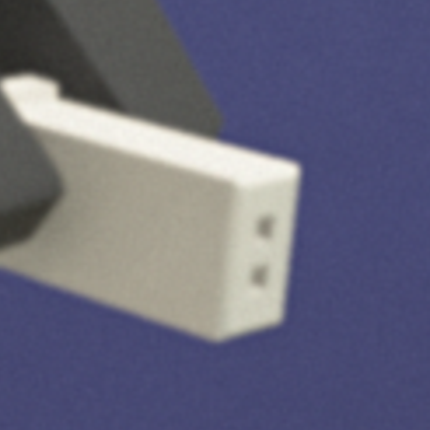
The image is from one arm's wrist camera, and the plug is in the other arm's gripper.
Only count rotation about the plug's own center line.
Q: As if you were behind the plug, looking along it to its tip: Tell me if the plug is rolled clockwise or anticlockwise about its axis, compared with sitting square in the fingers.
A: anticlockwise
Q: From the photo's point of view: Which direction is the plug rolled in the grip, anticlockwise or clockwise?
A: clockwise
